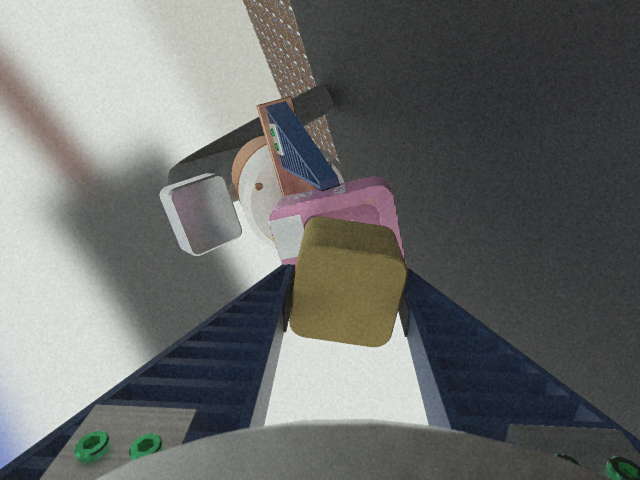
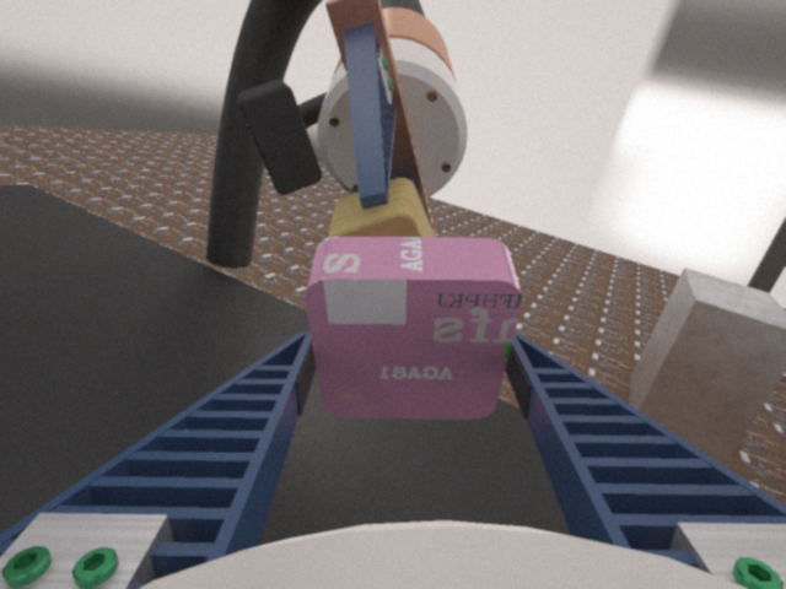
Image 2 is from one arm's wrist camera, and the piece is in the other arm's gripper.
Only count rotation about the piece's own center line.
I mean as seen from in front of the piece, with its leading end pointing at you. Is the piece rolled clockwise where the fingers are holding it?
no
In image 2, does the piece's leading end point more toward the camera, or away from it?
toward
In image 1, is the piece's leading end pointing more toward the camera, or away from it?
away
